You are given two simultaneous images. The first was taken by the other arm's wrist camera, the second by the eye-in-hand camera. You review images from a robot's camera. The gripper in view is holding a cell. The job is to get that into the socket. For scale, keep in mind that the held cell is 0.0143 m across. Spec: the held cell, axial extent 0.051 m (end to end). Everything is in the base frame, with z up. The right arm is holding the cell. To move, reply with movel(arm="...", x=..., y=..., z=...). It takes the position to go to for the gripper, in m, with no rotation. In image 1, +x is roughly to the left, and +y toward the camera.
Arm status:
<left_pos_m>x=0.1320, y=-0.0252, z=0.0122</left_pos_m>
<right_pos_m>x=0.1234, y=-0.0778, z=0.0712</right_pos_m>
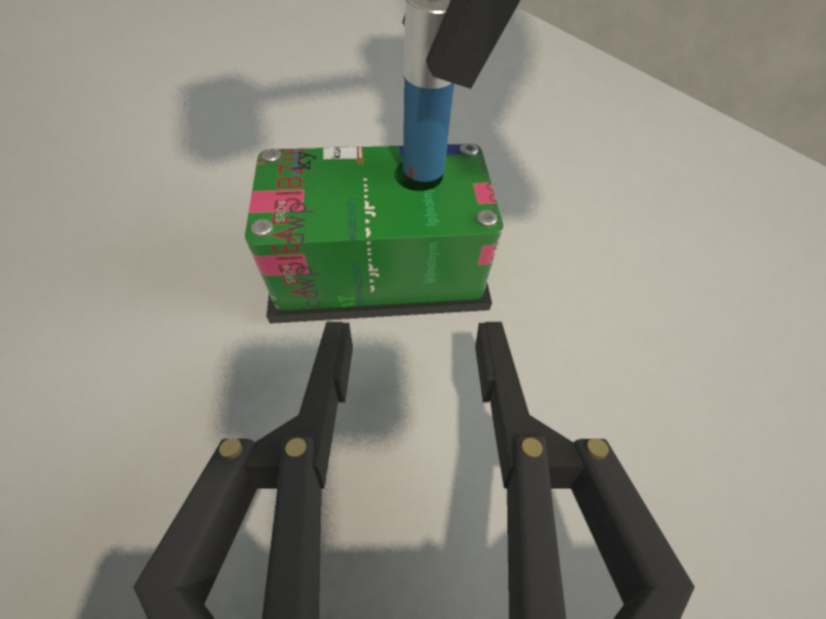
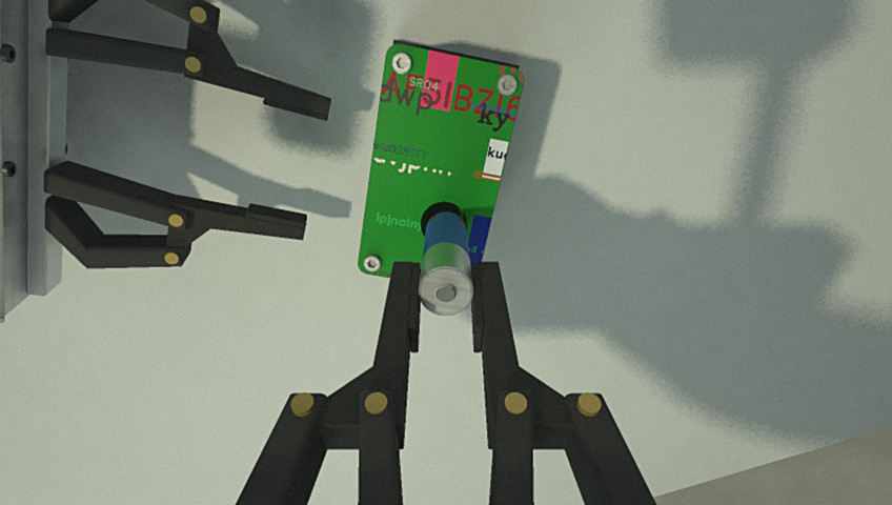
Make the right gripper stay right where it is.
movel(arm="right", x=0.1234, y=-0.0778, z=0.0712)
